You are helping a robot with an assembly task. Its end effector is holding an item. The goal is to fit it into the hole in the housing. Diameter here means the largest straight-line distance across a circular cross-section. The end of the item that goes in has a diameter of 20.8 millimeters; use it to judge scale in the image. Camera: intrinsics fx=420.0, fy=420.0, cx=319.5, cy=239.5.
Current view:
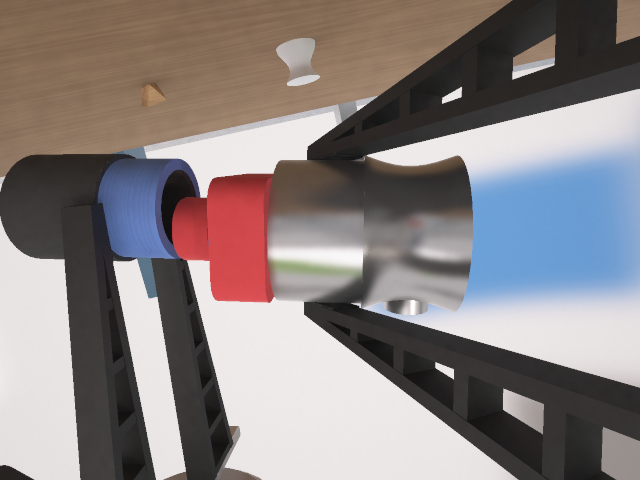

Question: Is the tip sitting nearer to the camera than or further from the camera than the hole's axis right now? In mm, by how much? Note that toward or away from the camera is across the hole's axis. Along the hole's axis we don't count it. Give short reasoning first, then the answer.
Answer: Tip at [185, 228], hole at [180, 209]
Gap along the axis ≈ 1.6 mm
Pushed straight in, it lands at [180, 228]
Its miss has a component of 0.5 px nearer to the camera
Scale that way ≈ 1.4 px/mm
Offset = 0.5 / 1.4 = 0.4 mm
Answer: 0.4 mm nearer
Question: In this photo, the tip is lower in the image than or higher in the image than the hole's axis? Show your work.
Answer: Tip at [185, 228], hole at [180, 209]
Gap along the axis ≈ 1.6 mm
Pushed straight in, it lands at [180, 228]
Its miss has a component of 19.5 px toward the bottom of the picture
Scale that way ≈ 3.04 px/mm
Offset = 19.5 / 3.04 = 6.4 mm
Answer: lower
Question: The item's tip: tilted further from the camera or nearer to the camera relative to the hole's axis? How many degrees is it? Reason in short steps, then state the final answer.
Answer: If it were straight, the item would be seen about 65° from end-on
It's seen about 67° from end-on
Its tail end leans 67 - 65 = 2° further from the camera, so its tip points nearer to the camera
Answer: 2 deg nearer
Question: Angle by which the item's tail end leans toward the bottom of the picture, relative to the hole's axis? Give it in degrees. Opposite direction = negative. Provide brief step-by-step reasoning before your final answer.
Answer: Tip at [185, 228]
50 mm back along its center line: [336, 231]
If it were straight, that would be at [336, 231]
The difference has a component of 0.1 px toward the bottom of the picture
At about 3.17 px/mm, that's 0.1 / 3.17 = 0.0 mm
Its tail end leans asin(0.0 / 50) = 0° that way
Answer: 0
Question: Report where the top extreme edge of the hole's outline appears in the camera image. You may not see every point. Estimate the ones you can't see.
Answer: [180, 173]
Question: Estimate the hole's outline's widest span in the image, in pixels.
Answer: 72
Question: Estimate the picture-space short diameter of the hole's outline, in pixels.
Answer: 33
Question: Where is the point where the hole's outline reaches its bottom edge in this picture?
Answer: [180, 244]
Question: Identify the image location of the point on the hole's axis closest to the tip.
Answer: [185, 209]
